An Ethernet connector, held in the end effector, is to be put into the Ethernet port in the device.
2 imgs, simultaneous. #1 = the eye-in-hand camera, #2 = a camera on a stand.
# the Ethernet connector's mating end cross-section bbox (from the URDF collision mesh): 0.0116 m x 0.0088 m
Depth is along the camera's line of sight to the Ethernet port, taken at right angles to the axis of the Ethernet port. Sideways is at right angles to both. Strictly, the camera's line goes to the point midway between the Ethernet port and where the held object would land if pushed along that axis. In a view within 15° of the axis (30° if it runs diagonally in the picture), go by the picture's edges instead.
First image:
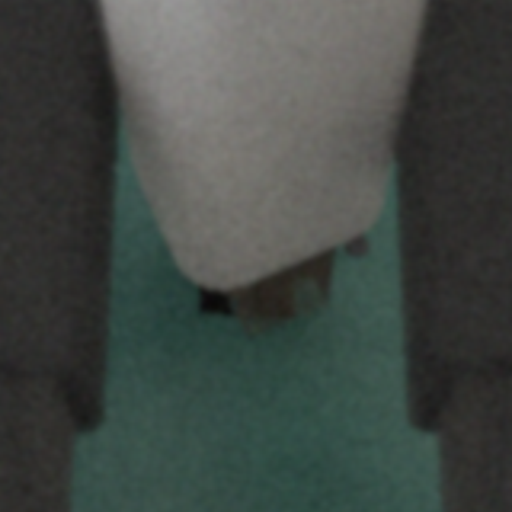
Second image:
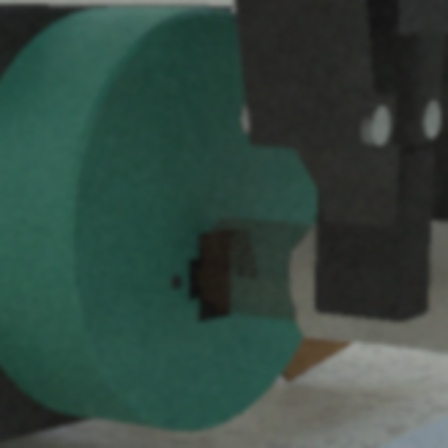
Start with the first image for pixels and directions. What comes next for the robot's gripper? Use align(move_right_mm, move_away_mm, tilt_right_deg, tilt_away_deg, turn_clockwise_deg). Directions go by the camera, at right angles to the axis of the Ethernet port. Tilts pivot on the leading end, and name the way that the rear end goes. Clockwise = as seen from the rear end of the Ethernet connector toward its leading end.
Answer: align(-1.2, 1.4, 9, 2, 25)
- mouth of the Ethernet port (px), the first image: (246, 240)
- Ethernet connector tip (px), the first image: (256, 257)
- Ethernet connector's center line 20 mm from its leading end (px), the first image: (256, 144)
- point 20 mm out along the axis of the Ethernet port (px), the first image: (291, 135)
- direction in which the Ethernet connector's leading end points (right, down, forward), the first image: [0.00, 0.46, 0.89]
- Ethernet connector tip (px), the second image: (217, 264)
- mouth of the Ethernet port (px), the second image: (214, 275)
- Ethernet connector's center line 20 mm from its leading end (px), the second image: (347, 277)
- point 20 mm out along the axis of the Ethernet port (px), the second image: (332, 287)
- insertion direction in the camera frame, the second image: [-0.82, -0.04, 0.57]
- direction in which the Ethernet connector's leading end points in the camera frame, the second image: [-0.90, -0.06, 0.44]
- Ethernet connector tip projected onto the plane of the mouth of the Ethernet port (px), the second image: (212, 263)
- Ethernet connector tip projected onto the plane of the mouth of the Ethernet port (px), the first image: (254, 261)
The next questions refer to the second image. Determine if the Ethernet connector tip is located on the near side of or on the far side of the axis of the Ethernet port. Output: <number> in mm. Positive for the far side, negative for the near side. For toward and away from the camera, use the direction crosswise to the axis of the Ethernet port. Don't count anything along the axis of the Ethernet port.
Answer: -0.9
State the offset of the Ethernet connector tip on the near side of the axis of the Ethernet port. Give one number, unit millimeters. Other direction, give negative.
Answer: 0.9
